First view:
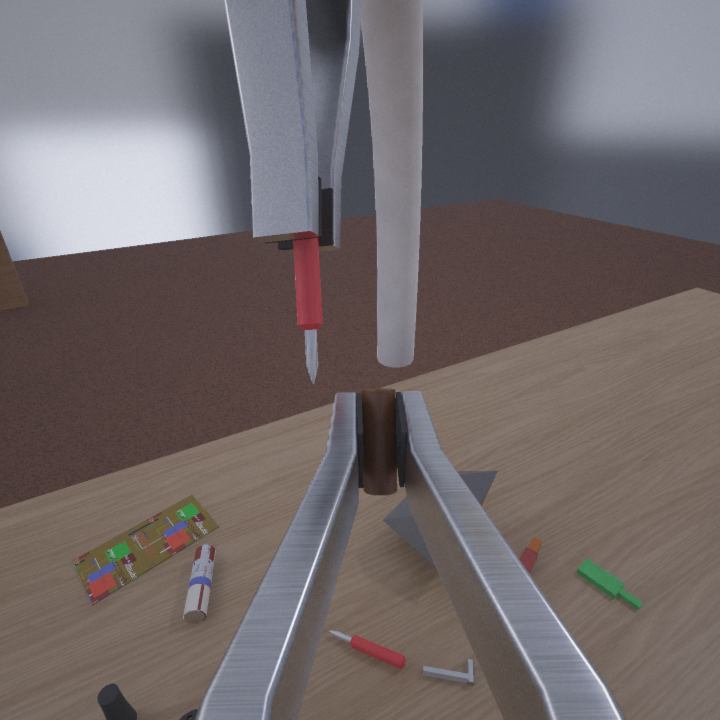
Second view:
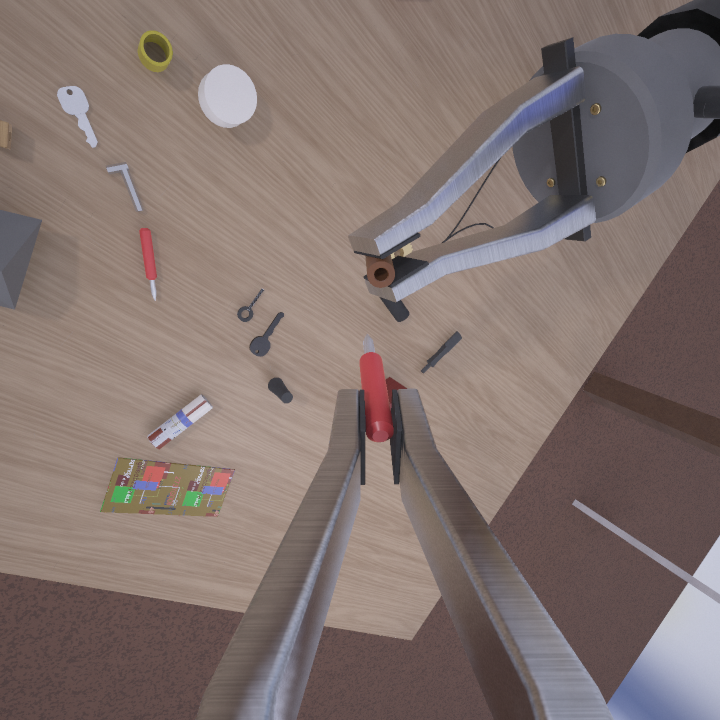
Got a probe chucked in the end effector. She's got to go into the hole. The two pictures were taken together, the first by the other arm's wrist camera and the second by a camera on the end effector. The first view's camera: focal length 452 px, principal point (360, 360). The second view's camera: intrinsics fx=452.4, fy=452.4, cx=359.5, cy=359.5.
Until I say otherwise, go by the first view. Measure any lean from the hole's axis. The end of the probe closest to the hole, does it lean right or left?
It leans right.
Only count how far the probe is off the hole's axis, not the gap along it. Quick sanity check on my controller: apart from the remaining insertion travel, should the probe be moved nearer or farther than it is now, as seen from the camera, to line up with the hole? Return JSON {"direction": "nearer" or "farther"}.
{"direction": "nearer"}
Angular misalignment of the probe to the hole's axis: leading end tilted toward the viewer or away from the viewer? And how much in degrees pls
Away, 1°
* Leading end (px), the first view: (313, 383)
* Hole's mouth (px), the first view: (378, 389)
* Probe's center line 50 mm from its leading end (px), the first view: (306, 246)
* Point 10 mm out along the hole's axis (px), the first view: (377, 359)
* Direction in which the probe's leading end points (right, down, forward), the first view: [0.05, 1.00, 0.02]
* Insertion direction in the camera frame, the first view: [0.02, 1.00, 0.00]
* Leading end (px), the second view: (367, 334)
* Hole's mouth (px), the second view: (381, 274)
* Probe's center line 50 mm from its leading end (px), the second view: (376, 407)
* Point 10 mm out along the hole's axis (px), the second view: (382, 284)
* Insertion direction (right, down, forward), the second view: [-0.02, -0.53, 0.85]
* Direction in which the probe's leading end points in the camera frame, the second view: [-0.05, -0.55, 0.83]
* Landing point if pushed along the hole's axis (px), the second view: (367, 332)
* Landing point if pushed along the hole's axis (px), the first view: (313, 388)
